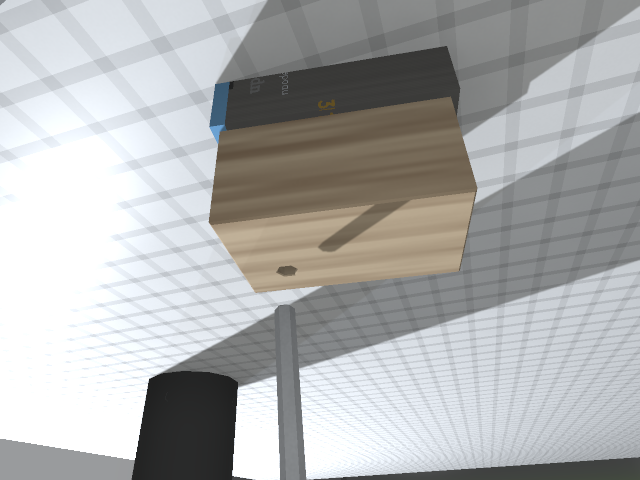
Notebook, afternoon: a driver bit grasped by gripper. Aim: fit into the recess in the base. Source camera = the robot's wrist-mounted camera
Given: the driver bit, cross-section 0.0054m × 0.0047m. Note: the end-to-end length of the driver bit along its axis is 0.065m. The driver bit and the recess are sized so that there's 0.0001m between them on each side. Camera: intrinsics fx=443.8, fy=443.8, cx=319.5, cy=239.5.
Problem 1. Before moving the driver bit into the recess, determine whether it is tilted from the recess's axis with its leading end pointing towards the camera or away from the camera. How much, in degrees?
5 degrees away
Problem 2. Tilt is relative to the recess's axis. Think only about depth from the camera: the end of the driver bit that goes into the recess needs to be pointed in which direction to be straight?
Toward the camera
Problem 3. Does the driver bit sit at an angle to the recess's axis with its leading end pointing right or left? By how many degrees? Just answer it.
3 degrees left
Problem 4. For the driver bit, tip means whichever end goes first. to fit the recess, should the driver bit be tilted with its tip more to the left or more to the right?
right
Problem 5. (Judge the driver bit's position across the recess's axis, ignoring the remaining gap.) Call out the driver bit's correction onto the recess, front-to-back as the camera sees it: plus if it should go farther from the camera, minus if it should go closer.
-3.4 mm
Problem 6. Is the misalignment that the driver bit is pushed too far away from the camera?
Yes
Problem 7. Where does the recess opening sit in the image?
[287, 271]
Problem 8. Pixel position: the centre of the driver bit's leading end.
[284, 308]
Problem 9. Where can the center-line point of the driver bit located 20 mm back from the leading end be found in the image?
[288, 384]
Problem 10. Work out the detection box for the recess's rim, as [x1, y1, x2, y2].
[277, 266, 297, 275]
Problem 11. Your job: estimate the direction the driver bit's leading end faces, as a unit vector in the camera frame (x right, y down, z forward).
[-0.09, -0.79, 0.60]
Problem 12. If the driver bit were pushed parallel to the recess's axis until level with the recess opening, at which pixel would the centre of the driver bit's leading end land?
[284, 277]
